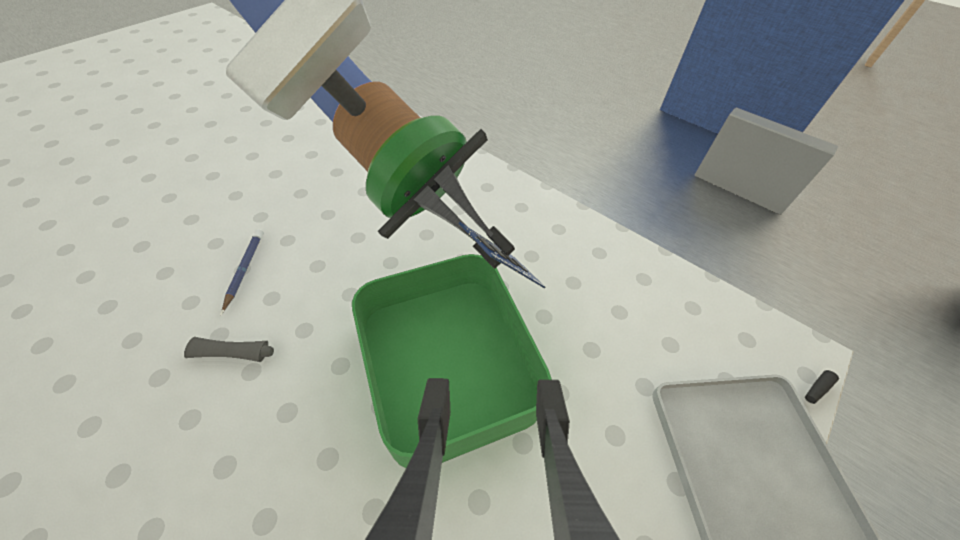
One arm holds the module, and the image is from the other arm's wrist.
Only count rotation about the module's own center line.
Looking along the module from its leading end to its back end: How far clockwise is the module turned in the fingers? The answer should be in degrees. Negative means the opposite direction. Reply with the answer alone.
-10
